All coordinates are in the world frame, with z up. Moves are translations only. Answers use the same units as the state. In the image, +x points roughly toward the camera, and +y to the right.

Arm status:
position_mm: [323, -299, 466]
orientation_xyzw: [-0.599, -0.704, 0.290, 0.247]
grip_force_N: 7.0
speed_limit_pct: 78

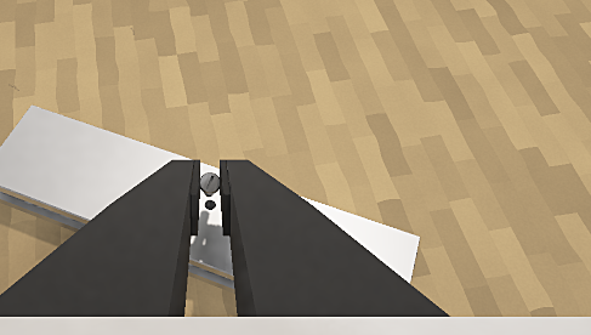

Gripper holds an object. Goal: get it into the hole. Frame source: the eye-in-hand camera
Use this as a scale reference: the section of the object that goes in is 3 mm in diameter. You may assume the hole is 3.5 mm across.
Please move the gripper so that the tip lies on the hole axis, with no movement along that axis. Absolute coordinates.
[323, -299, 466]
